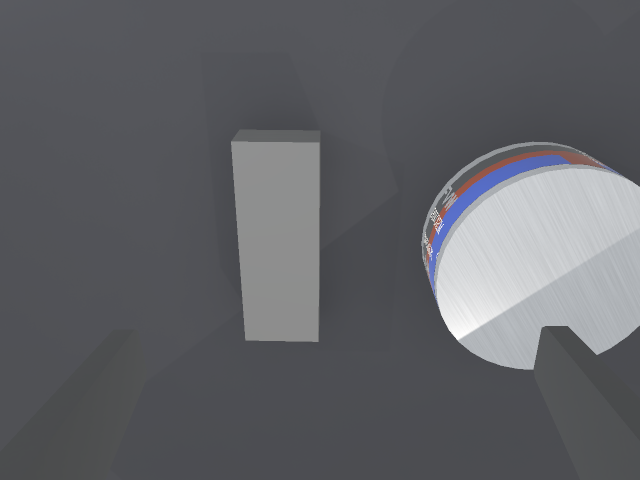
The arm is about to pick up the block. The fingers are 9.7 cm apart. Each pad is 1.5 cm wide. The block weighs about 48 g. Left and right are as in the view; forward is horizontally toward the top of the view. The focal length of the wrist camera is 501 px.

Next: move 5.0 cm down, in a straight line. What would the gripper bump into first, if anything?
Nothing
